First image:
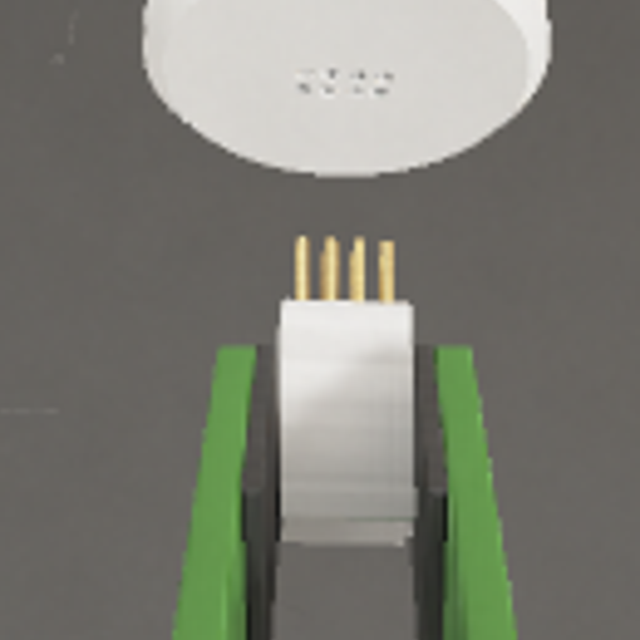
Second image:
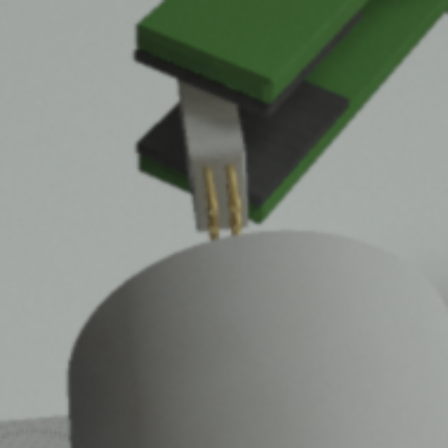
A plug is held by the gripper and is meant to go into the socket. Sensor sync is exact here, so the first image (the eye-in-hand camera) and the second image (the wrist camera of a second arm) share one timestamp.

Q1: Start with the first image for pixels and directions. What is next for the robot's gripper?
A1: It's lined up and straight, so push it straight in.
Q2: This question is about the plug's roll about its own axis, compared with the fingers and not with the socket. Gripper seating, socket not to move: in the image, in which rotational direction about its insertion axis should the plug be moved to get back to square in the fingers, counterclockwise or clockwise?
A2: Counterclockwise
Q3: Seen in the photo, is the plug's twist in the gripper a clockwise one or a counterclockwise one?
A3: It's a clockwise twist.
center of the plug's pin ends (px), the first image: [343, 248]
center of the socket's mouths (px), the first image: [343, 83]
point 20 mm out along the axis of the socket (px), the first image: [343, 261]
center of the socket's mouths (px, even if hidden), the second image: [246, 364]
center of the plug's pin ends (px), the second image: [227, 237]
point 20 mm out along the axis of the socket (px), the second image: [224, 229]
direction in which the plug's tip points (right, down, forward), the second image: [0.15, 0.82, -0.56]
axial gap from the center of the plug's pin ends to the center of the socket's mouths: 19 mm
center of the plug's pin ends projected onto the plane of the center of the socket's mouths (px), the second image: [247, 364]
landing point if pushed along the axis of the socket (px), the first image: [343, 82]
